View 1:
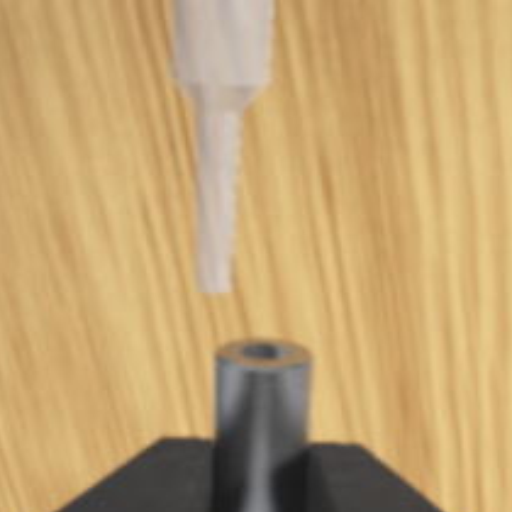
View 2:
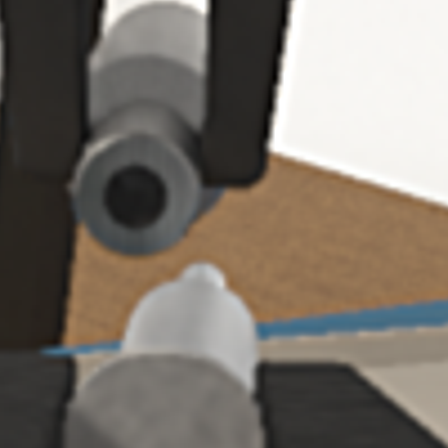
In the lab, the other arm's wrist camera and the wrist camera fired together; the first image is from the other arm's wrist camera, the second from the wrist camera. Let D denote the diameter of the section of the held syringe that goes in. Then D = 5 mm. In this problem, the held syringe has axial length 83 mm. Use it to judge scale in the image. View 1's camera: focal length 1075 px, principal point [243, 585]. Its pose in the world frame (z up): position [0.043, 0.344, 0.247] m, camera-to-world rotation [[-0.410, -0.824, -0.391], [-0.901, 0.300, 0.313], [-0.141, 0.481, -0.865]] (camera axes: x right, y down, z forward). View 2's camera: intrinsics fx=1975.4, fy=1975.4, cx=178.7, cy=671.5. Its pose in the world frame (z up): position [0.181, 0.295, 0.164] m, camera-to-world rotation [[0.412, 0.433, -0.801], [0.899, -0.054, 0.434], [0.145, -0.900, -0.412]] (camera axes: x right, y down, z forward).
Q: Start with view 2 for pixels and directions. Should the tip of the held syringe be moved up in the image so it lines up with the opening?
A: yes

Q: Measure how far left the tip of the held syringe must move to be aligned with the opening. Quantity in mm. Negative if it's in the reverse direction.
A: 6.1

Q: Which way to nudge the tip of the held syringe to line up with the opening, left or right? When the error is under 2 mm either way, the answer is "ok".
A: left

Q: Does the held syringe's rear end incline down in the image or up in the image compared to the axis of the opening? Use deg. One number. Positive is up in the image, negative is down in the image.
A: 0.9

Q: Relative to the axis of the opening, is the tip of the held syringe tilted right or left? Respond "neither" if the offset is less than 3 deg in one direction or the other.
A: neither

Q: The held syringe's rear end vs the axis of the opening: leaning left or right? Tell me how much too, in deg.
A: 1.3 deg left
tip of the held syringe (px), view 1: [212, 288]
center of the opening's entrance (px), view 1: [264, 351]
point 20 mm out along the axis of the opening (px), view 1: [271, 165]
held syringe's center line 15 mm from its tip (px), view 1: [217, 152]
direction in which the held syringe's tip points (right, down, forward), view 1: [-0.05, 0.86, 0.51]
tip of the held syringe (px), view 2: [201, 285]
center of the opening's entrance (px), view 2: [135, 197]
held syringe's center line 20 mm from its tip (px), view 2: [192, 337]
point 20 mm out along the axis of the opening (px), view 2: [125, 243]
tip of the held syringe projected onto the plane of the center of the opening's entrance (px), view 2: [202, 272]
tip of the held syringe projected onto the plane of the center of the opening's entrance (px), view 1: [212, 333]

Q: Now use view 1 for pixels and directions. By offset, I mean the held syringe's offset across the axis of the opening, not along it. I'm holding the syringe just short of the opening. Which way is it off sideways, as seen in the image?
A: Left.

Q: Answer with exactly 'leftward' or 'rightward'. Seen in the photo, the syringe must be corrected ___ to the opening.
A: rightward

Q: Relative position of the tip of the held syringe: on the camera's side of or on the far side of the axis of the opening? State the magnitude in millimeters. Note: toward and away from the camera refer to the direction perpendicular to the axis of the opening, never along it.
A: 6.7 mm to the far side

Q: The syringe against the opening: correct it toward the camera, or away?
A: toward the camera
